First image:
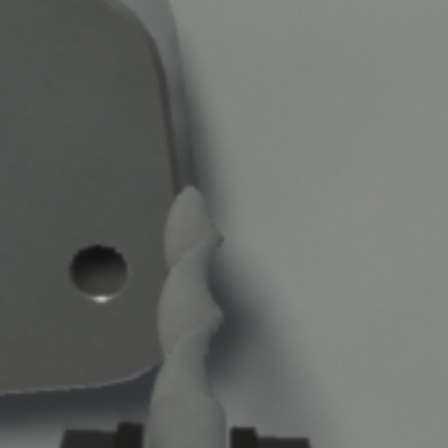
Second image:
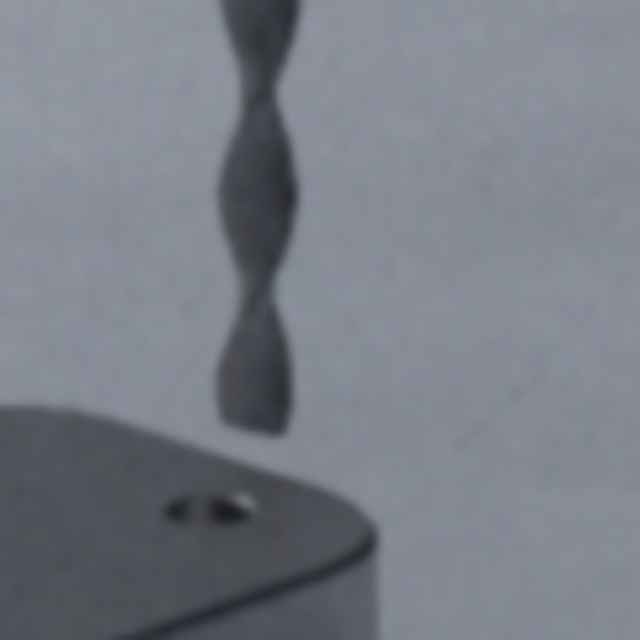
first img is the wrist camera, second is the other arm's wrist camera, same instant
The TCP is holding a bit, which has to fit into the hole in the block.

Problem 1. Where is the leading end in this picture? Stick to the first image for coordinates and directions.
(195, 211)

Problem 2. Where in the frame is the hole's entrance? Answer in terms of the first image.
(99, 272)

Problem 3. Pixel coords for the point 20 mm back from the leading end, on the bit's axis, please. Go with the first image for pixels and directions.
(191, 310)

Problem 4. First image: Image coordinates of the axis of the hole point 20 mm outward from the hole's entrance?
(76, 375)

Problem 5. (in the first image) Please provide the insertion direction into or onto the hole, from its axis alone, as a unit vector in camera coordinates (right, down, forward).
[0.04, -0.37, 0.93]

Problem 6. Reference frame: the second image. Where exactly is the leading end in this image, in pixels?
(253, 427)

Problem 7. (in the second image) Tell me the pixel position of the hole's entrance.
(210, 510)

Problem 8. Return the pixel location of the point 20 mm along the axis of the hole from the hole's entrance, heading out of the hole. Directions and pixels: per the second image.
(206, 243)

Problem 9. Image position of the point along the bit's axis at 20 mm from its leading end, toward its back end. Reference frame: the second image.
(257, 168)

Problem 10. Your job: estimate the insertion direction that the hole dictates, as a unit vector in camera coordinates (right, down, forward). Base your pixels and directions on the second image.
[0.05, 0.93, 0.37]

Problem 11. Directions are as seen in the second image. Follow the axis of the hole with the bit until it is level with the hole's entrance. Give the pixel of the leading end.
(253, 451)

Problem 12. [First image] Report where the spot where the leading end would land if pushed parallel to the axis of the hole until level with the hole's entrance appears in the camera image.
(196, 203)

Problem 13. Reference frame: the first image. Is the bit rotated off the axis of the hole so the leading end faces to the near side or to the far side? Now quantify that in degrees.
0 degrees

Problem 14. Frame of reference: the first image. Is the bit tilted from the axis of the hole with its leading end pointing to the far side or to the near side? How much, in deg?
0 degrees

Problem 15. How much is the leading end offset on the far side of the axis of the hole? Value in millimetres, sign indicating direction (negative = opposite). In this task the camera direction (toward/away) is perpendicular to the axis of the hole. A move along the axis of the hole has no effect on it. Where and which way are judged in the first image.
-9.8

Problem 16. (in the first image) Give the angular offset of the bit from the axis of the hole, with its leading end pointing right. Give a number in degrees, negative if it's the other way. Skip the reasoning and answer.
-1

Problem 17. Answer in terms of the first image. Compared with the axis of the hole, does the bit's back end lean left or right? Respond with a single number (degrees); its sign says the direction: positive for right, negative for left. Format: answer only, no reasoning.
+1

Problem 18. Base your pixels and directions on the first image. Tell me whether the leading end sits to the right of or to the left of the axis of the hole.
Right

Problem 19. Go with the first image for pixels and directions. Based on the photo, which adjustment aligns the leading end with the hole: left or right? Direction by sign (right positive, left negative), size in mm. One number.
-8.8
